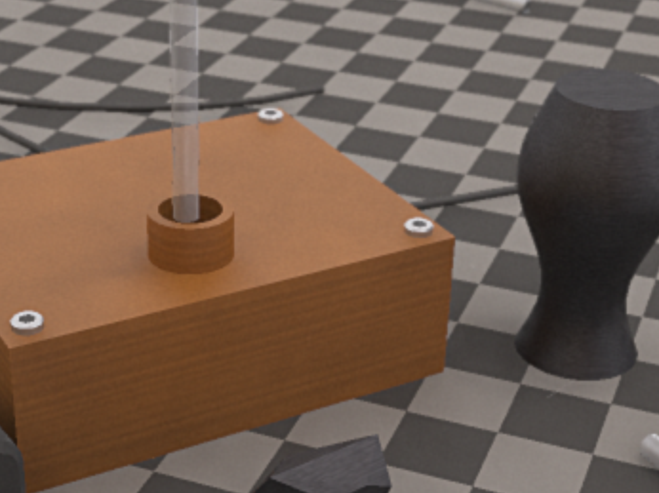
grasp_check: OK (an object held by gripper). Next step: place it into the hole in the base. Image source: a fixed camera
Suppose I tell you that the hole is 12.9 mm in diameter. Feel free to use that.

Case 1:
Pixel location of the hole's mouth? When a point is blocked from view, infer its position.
(190, 208)
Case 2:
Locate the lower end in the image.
(186, 216)
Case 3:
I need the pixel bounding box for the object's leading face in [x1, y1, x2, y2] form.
[173, 210, 199, 222]
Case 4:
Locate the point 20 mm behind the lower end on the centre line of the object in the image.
(184, 122)
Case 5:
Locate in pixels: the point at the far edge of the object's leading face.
(186, 210)
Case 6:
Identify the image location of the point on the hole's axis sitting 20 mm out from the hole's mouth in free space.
(189, 115)
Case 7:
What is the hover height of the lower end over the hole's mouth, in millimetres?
0.2
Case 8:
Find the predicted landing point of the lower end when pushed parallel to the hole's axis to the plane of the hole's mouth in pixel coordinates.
(186, 217)
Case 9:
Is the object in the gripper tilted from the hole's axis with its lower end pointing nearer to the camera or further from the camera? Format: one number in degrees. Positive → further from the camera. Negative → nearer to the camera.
0
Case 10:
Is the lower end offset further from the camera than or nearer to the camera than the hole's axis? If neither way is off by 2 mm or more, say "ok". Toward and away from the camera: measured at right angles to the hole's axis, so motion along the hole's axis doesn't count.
Nearer
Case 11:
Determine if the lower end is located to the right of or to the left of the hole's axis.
Left
